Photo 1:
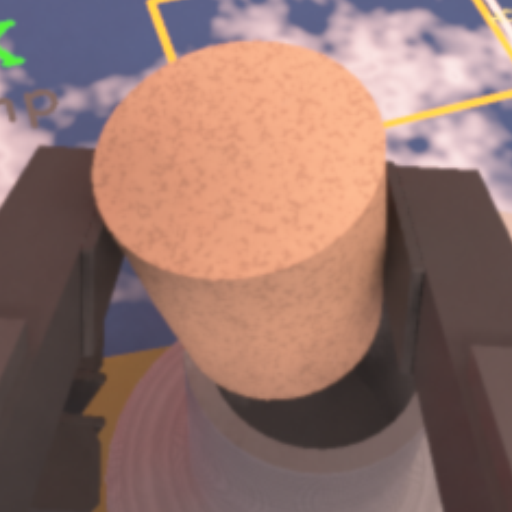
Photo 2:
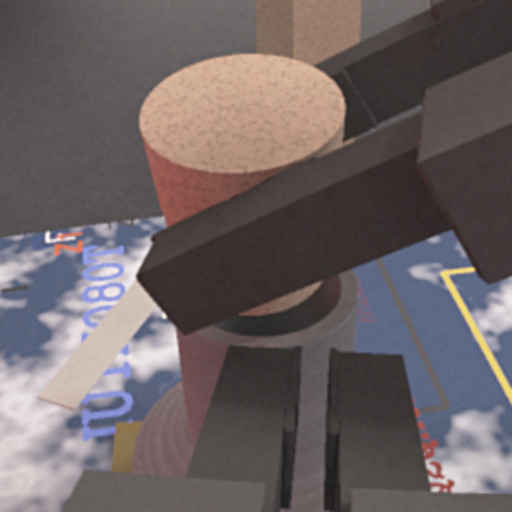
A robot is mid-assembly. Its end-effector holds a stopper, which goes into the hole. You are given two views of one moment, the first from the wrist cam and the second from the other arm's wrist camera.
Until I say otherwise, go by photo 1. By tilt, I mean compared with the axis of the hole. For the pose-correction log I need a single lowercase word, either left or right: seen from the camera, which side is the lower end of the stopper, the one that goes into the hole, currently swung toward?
right
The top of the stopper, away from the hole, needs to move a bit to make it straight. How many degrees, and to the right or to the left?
10° to the right
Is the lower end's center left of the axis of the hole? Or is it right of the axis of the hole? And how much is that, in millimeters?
6.0 mm left
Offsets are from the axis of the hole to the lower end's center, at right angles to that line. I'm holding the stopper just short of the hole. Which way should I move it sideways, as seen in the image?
Right.
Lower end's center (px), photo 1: (278, 302)
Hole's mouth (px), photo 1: (314, 344)
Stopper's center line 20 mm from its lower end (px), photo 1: (257, 226)
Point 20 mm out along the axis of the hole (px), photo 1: (326, 276)
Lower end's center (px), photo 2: (254, 259)
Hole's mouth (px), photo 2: (264, 286)
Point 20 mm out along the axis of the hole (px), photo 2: (262, 204)
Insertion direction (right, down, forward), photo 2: [-0.01, 0.76, 0.65]
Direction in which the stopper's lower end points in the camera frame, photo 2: [0.01, 0.63, 0.77]
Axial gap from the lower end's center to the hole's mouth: 11.1 mm
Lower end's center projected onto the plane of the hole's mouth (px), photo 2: (256, 303)
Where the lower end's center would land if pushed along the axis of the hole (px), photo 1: (275, 338)
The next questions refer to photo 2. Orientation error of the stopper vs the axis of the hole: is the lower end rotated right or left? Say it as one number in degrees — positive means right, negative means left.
2
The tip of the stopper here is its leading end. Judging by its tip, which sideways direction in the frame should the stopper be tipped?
Left
